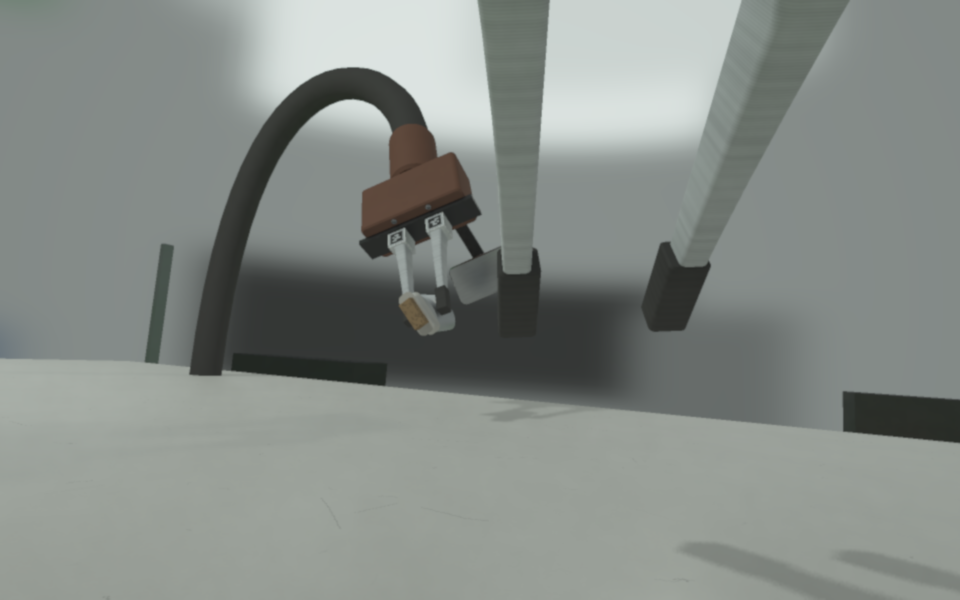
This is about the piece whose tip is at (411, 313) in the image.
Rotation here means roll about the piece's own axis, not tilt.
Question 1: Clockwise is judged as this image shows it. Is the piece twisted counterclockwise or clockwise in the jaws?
counterclockwise

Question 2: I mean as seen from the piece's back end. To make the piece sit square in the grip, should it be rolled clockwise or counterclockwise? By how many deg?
16° counterclockwise

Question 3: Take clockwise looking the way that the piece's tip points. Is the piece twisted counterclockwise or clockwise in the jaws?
clockwise

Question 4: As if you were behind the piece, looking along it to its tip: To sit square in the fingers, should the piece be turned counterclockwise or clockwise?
counterclockwise
